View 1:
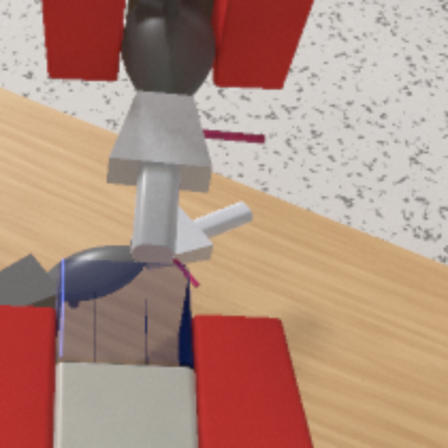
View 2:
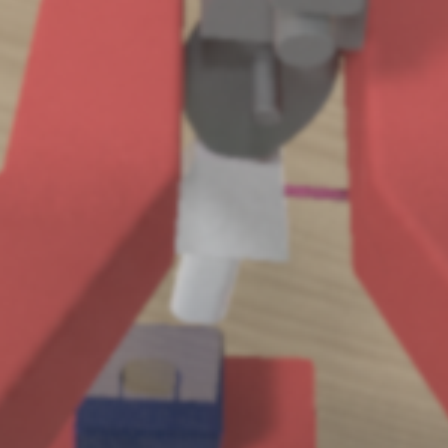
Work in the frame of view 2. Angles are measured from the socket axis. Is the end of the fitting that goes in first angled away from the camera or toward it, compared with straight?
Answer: away

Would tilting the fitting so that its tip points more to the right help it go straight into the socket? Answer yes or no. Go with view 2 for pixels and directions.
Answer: yes

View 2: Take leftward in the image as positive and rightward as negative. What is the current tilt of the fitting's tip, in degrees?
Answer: 4°

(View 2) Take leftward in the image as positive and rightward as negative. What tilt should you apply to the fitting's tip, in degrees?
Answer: -4°

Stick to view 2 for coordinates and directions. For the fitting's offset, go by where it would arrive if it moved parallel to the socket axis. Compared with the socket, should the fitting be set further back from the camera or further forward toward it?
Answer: Further forward

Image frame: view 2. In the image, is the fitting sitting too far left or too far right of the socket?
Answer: Right

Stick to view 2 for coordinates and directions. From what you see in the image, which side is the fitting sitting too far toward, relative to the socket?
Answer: The right

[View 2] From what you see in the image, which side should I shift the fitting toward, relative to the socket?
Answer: The left
